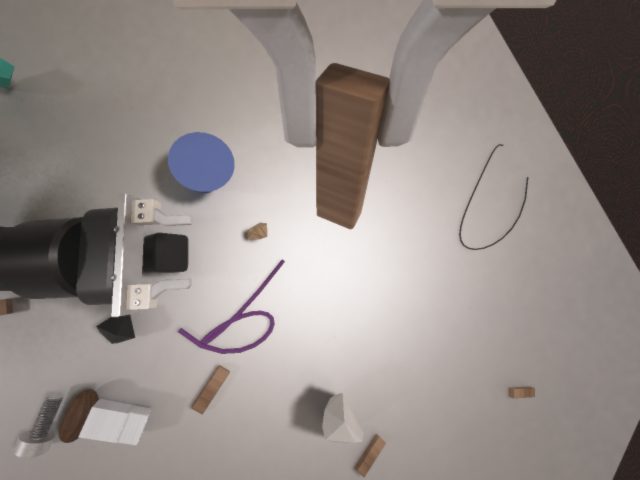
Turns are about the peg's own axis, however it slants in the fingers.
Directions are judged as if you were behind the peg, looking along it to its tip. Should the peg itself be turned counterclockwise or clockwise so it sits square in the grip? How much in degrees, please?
Counterclockwise, 27°
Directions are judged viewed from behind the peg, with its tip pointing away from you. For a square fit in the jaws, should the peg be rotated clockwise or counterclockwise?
Counterclockwise
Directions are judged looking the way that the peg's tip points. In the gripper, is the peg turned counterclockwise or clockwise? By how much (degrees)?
Clockwise, 27°
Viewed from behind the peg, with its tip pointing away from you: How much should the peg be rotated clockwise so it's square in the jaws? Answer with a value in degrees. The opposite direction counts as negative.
-27
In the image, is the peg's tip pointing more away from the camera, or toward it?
Away
